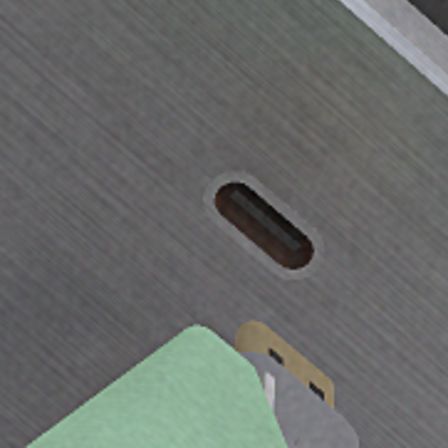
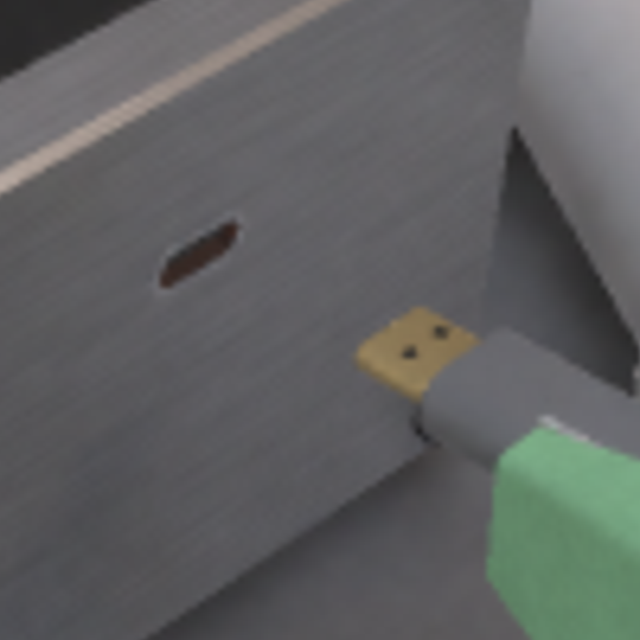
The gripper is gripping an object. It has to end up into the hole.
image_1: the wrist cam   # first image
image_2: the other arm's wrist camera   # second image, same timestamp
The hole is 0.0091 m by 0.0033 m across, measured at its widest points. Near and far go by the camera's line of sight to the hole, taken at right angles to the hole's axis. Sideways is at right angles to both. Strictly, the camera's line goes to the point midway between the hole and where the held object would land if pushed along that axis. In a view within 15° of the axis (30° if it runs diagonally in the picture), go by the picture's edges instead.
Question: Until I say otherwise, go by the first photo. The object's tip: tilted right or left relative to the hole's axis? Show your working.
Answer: Tip at (285, 361)
10 mm back along its center line: (281, 438)
If it were straight, that would be at (271, 444)
The difference has a component of 8.4 px right
At about 15.55 px/mm, that's 8.4 / 15.55 = 0.5 mm
Its back end leans asin(0.5 / 10) = 3° that way, so its tip points left
Answer: Left
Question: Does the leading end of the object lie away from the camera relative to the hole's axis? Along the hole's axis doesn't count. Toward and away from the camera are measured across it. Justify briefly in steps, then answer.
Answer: The first photo: tip at (285, 361), hole at (264, 225)
The second photo: tip at (387, 336), hole at (198, 254)
Let g be the gap along the axis, d the offset away from the first photo's camera, and s the offset to the right in the first photo
s ≈ 3.3 mm
In the first photo it looks 8.7 mm out along the axis: 0.46 g + 0.89 d - 0.02 s = 8.7
In the second photo it looks 14.8 mm out along the axis: 0.88 g + 0.46 d + 0.1 s = 14.8
Solving: g = 15.5 mm, d = 1.9 mm
Answer: Yes
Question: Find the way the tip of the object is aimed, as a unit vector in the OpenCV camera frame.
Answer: [0.00, -0.22, 0.98]
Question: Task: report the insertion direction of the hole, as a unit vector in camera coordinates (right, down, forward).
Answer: [0.06, -0.25, 0.97]
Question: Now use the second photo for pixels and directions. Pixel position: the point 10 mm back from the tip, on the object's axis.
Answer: (497, 398)
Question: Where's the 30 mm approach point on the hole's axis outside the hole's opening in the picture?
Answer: (512, 465)
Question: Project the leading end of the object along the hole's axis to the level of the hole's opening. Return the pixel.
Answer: (231, 232)
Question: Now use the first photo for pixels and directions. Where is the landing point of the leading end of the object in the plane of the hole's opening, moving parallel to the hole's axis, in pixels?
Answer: (302, 254)
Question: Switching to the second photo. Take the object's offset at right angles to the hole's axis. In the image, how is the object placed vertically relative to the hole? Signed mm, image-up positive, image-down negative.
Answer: +2.8 mm
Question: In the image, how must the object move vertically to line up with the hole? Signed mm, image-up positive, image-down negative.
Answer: -2.8 mm
